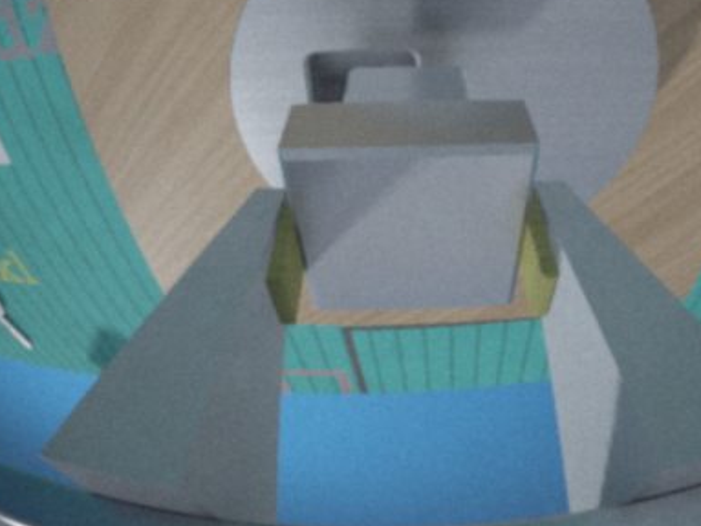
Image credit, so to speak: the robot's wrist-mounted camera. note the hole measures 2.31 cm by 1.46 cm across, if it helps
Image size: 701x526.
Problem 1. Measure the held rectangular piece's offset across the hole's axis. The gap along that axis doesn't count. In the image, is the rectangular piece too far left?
No
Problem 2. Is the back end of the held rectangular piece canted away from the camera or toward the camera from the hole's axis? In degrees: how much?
0°
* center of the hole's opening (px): (362, 84)
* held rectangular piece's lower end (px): (407, 99)
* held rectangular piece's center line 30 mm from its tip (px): (410, 203)
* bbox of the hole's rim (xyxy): [306, 52, 416, 114]
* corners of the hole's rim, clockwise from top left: (306, 55), (416, 52), (416, 112), (314, 114)
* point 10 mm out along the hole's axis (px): (359, 109)
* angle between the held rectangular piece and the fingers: 0°
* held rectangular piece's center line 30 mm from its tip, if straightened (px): (410, 204)
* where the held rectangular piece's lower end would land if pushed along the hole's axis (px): (407, 73)
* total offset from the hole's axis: 9.9 mm
